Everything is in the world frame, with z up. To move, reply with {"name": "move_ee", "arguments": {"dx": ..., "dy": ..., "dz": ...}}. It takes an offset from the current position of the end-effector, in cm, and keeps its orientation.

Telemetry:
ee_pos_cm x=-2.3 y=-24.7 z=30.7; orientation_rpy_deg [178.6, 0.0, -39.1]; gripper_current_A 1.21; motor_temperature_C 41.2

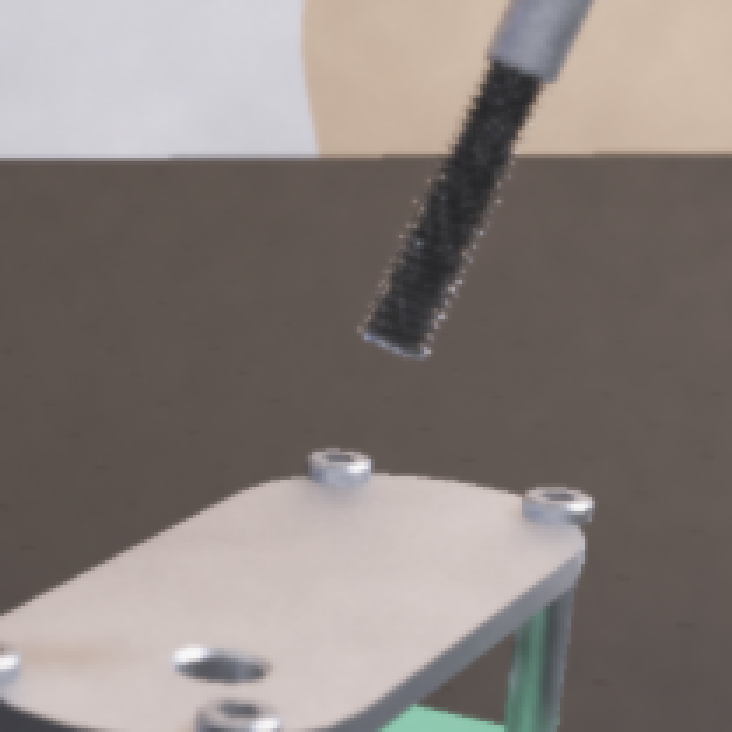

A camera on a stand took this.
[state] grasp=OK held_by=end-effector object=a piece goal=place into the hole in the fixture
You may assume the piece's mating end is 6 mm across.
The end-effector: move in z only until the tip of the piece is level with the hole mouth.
{"name": "move_ee", "arguments": {"dx": 0.0, "dy": 0.0, "dz": -2.5}}
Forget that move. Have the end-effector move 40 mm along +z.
{"name": "move_ee", "arguments": {"dx": 0.0, "dy": 0.0, "dz": 4.0}}
